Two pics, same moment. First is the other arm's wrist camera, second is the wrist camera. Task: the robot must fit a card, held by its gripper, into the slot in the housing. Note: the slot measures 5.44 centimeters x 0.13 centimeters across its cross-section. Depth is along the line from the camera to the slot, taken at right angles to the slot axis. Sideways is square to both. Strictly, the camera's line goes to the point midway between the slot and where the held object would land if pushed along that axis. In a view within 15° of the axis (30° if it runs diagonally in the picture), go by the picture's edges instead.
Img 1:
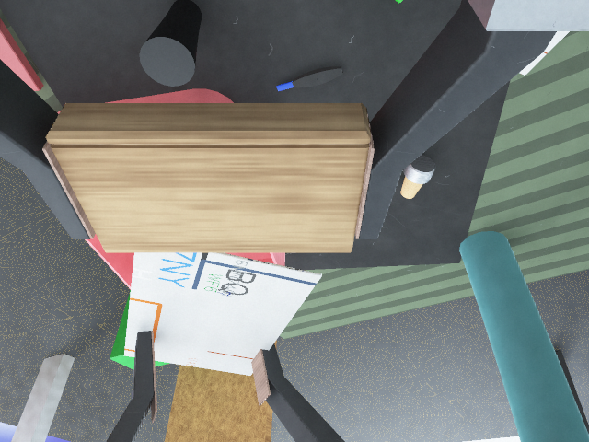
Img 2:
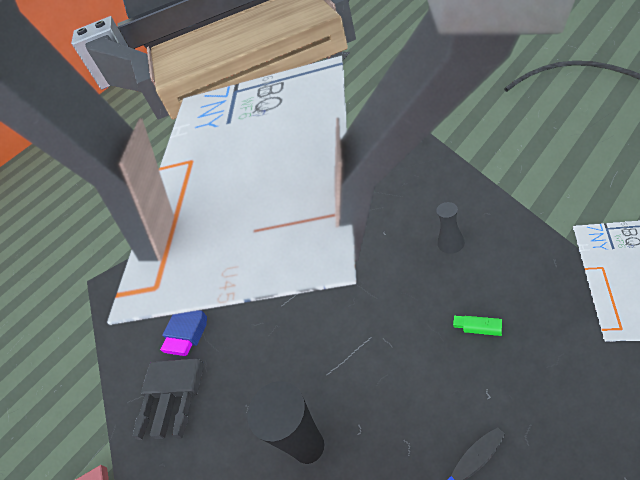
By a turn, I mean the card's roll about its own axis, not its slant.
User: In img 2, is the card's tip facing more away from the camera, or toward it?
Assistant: Away
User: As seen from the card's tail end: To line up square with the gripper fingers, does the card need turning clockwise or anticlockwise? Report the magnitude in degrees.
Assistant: 16° clockwise
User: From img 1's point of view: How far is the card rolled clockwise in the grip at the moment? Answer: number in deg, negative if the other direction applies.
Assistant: +16
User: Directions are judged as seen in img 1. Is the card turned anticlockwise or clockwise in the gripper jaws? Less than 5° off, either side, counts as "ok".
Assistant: Clockwise
